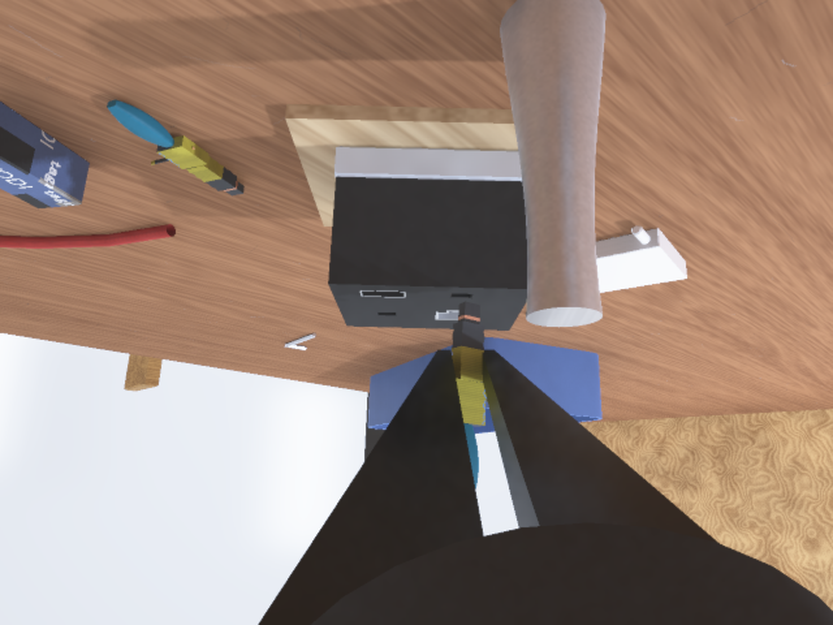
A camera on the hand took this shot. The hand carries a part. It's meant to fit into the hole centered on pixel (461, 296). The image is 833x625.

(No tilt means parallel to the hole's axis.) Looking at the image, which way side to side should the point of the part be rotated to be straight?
Left

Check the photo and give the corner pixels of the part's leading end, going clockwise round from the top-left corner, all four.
(458, 303), (465, 301), (480, 305), (473, 307)

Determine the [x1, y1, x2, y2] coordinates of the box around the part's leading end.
[458, 301, 480, 307]

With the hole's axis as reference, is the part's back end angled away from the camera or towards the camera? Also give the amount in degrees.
towards, 1 degree

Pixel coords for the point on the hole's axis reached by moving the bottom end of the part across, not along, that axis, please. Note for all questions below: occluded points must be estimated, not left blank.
(461, 312)

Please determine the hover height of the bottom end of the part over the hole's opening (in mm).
5.1 mm

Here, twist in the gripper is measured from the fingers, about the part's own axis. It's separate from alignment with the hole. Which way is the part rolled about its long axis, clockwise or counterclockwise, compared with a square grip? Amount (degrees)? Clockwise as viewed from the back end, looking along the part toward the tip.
Can't tell exactly from this view: probably between 54 degrees clockwise and 21 degrees clockwise. I'd look again from closer, or from another side.

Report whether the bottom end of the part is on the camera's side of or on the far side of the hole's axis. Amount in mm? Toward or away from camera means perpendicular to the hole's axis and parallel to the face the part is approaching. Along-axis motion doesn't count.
camera's side, 8.1 mm

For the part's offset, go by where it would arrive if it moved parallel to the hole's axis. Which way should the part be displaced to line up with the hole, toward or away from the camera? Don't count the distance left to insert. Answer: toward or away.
away

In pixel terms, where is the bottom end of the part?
(469, 304)

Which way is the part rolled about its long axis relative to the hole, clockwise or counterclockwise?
clockwise

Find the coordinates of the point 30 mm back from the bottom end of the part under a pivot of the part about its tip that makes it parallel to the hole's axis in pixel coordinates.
(469, 411)

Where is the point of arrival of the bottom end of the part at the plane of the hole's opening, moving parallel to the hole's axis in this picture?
(469, 287)

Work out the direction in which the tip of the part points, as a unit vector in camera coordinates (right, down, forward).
[0.06, -0.96, 0.28]

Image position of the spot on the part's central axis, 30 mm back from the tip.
(465, 411)
